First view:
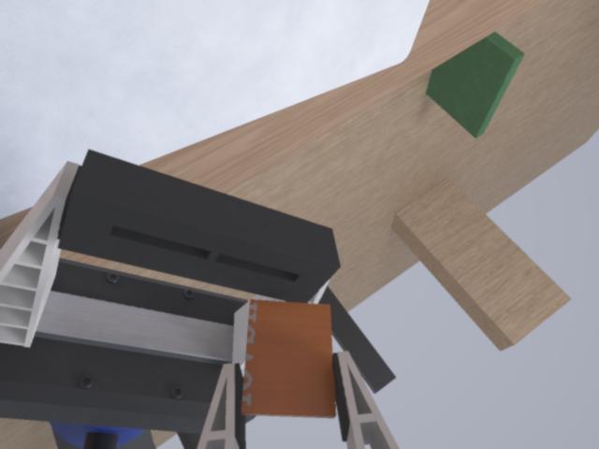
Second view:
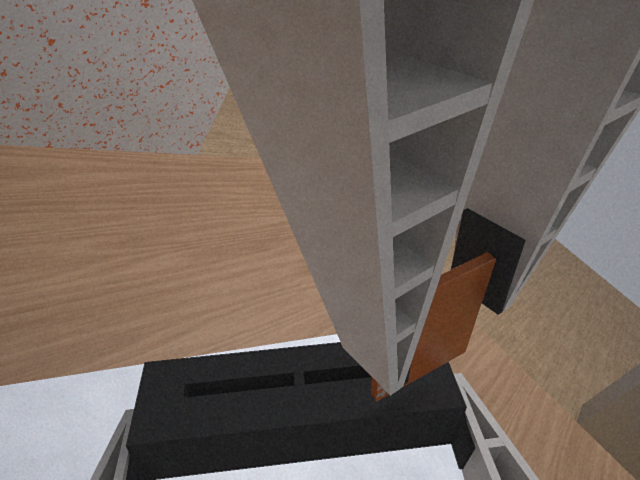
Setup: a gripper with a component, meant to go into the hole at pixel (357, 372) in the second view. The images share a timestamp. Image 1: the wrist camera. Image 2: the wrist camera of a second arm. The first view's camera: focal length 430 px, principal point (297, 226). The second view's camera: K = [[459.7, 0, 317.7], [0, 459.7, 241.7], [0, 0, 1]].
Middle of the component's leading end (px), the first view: (290, 303)
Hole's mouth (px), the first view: (258, 268)
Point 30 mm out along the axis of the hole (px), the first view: (263, 366)
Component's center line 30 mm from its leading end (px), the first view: (288, 407)
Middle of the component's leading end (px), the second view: (419, 372)
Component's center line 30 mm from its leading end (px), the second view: (436, 288)
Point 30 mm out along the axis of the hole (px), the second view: (362, 279)
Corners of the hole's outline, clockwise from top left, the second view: (303, 371), (408, 360), (412, 372), (304, 384)
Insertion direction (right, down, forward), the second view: [0.02, 0.78, 0.62]
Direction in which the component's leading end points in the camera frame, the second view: [0.06, 0.70, 0.71]
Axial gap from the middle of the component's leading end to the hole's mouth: 5.3 mm
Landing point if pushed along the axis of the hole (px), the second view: (416, 386)
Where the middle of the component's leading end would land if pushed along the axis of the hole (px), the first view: (288, 288)

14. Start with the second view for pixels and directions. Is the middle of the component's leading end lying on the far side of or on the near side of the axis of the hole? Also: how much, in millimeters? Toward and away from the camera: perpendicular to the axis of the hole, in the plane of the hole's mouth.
Near side, 1.3 mm

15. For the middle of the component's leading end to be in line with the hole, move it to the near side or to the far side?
Far side

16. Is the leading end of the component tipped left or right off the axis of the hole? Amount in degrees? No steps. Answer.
0°

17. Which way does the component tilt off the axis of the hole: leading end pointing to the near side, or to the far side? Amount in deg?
Far side, 7°

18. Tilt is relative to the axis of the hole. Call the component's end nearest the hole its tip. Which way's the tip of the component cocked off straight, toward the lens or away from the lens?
Away

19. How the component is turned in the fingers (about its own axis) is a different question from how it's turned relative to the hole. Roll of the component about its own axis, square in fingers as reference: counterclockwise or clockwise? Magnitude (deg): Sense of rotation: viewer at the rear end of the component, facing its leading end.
Clockwise, 9°

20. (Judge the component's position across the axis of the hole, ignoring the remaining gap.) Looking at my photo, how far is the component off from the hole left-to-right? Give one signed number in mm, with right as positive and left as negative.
+13.8 mm

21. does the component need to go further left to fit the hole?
yes

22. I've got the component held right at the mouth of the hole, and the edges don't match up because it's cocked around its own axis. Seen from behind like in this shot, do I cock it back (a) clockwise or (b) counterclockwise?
a

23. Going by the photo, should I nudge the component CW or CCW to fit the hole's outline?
Nudge it 21° CW.
